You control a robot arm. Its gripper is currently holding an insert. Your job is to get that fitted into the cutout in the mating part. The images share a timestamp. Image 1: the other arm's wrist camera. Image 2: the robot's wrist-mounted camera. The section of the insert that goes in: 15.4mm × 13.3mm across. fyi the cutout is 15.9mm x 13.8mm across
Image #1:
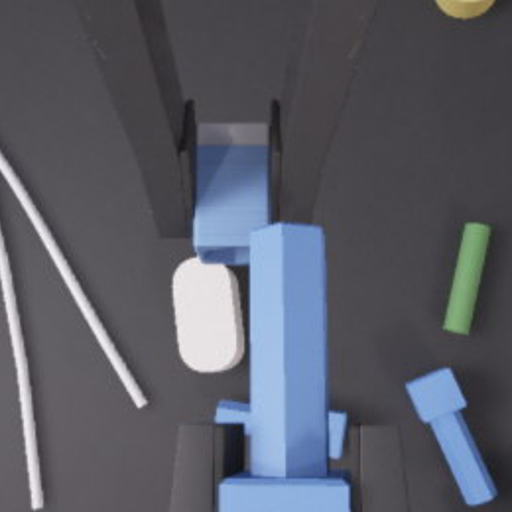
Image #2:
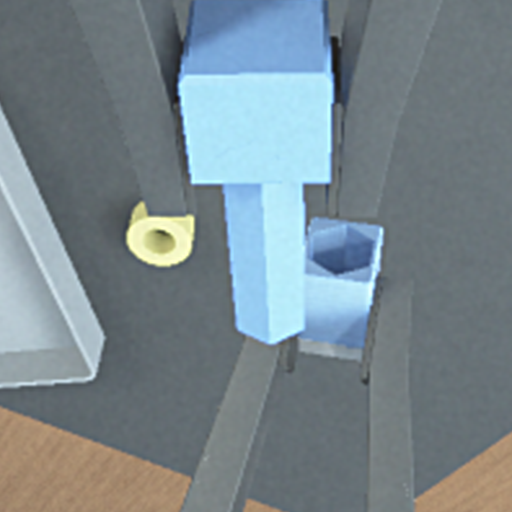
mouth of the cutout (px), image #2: (341, 249)

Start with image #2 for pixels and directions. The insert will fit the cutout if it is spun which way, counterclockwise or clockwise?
clockwise

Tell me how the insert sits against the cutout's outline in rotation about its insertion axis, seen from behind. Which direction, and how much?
Counterclockwise, 11 degrees
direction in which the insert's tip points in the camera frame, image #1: [-0.01, -0.99, 0.14]

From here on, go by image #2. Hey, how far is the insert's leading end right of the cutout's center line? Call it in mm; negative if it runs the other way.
-14.6

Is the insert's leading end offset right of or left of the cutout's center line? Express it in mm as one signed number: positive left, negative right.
+14.6
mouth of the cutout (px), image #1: (233, 255)
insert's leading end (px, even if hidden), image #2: (271, 316)
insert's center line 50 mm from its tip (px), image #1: (292, 501)
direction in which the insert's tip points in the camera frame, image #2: [0.01, 0.64, 0.77]
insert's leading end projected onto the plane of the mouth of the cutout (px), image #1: (287, 229)
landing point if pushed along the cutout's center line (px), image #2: (271, 318)

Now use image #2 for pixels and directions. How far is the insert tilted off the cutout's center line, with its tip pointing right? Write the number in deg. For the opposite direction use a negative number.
+1
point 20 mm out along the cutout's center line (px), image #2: (344, 179)
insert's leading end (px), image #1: (288, 231)
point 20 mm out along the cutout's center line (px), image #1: (233, 345)
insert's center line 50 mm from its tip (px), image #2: (261, 118)
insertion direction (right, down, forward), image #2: [0.00, 0.64, 0.77]

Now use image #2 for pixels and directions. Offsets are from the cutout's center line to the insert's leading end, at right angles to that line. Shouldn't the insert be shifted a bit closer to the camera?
No

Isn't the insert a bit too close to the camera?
Yes
